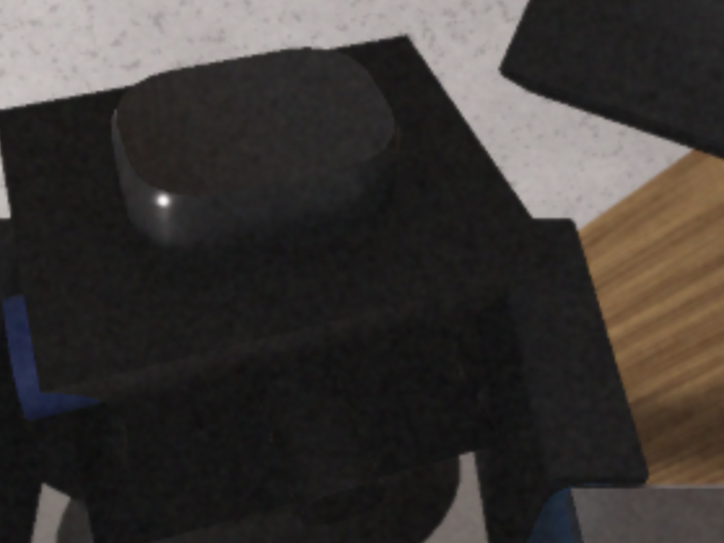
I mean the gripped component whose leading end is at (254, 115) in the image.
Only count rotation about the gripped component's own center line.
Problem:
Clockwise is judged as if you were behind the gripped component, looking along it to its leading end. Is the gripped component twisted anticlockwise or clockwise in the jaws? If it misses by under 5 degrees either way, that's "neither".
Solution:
Clockwise

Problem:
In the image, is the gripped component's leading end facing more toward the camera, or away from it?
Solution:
Toward

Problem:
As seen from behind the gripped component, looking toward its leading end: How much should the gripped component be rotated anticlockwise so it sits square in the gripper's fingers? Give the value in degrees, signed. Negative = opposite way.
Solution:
17.1
